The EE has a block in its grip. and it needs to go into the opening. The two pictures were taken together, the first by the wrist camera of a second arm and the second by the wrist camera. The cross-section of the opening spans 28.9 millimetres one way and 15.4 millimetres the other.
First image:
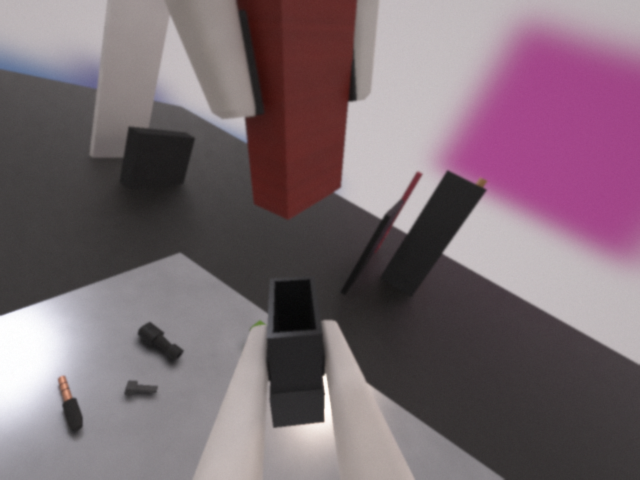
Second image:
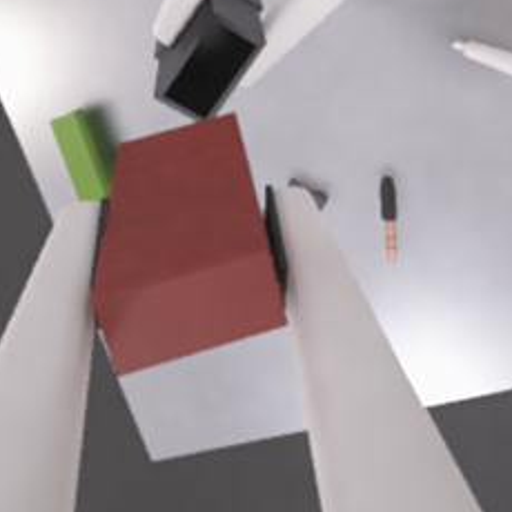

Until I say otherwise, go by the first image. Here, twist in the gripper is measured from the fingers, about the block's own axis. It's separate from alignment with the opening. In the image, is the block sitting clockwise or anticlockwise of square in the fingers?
anticlockwise
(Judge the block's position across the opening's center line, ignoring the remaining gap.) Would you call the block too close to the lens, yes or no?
No
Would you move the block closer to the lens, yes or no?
Yes
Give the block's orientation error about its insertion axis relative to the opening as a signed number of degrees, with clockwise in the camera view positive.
43°
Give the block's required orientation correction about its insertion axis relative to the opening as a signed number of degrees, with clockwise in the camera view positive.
-43°
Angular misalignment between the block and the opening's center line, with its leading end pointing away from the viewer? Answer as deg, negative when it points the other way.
+5
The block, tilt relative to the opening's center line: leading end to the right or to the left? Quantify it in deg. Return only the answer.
1 degree left
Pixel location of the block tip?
(299, 196)
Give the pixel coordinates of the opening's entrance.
(293, 303)
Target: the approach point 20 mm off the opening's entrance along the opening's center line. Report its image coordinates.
(291, 261)
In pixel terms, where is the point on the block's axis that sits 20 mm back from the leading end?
(299, 136)
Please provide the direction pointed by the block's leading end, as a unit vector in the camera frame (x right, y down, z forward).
[-0.04, 0.81, 0.59]
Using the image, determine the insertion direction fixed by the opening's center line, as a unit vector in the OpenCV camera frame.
[-0.01, 0.86, 0.51]
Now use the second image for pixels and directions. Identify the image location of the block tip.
(185, 153)
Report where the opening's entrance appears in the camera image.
(209, 71)
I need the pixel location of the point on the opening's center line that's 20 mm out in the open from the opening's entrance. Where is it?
(210, 100)
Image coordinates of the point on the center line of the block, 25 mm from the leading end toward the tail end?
(188, 208)
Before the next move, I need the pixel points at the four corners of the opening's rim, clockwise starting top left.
(214, 19), (257, 45), (205, 120), (162, 96)
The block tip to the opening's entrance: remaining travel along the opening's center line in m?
0.0423 m
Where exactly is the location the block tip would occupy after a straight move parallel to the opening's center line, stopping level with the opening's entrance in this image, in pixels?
(188, 79)
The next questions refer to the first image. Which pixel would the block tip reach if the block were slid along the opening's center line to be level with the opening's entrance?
(302, 292)
